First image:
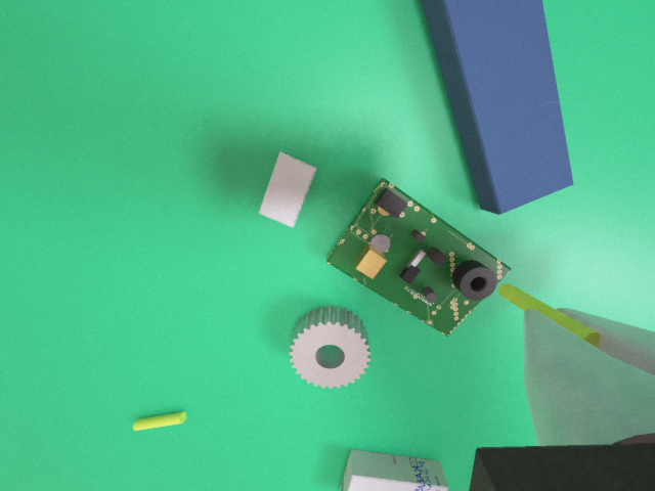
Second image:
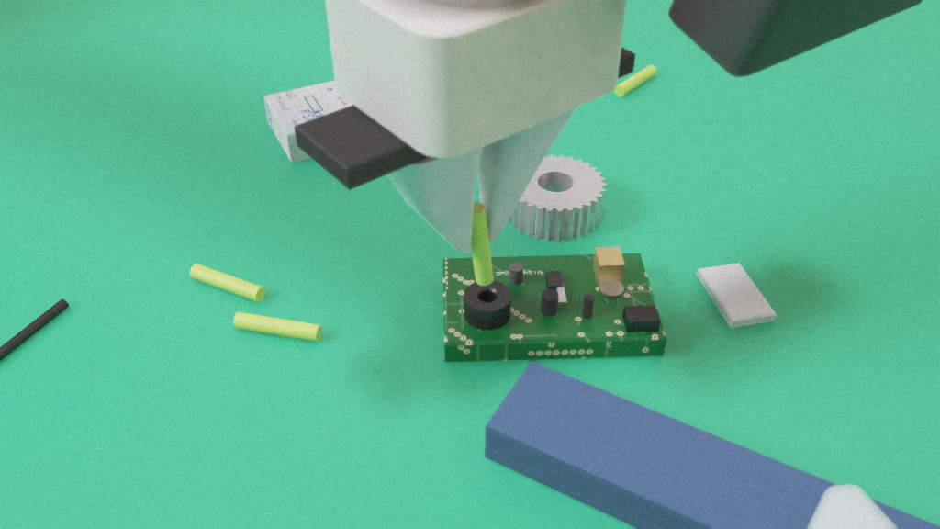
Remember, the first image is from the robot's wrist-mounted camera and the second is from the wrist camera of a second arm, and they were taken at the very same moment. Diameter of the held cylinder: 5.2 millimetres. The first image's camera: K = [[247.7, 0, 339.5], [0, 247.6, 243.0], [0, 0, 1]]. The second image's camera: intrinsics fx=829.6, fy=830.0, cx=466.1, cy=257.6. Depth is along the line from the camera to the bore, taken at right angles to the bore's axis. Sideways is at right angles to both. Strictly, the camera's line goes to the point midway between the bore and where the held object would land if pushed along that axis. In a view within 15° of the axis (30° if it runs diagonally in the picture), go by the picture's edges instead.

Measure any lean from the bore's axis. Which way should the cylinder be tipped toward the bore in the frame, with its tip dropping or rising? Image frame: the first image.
rising

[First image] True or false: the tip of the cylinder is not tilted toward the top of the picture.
True

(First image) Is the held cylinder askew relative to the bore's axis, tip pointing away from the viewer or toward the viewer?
Toward

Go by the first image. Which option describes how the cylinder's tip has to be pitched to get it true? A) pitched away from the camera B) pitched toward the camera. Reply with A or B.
A

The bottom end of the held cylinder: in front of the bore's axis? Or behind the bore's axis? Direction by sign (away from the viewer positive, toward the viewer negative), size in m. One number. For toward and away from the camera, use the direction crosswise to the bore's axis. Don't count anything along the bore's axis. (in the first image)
0.001

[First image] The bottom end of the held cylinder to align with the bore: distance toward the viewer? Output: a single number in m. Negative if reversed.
0.001

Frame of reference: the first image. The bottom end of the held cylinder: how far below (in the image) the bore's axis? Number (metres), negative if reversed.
-0.004

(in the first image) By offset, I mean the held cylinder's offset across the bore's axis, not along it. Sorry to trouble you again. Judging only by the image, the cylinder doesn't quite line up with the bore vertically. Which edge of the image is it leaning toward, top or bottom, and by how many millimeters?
Top, 4 mm
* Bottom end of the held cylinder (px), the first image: [505, 289]
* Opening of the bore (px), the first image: [478, 284]
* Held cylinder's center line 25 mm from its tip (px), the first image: [580, 334]
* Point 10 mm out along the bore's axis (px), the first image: [493, 297]
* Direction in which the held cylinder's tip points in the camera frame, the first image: [-0.13, -0.28, 0.95]
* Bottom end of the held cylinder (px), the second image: [484, 279]
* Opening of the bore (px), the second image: [487, 295]
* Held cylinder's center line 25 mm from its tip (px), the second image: [476, 215]
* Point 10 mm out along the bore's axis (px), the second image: [487, 269]
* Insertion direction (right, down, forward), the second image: [0.01, 0.77, 0.63]
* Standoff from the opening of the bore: 0.010 m
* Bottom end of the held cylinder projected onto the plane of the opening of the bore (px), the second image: [484, 304]
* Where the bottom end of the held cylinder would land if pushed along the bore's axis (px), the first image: [488, 277]

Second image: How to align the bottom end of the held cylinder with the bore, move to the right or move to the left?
Right
